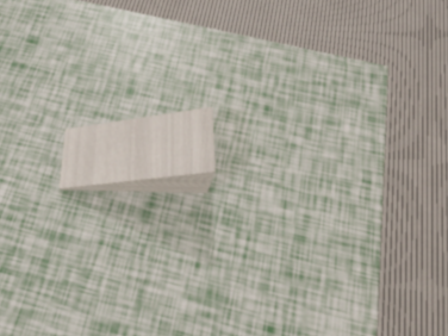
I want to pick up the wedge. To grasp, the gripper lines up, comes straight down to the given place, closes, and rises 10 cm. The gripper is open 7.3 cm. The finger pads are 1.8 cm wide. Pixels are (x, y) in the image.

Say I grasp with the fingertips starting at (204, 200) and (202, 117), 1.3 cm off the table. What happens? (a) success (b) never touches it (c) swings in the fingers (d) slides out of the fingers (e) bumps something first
a
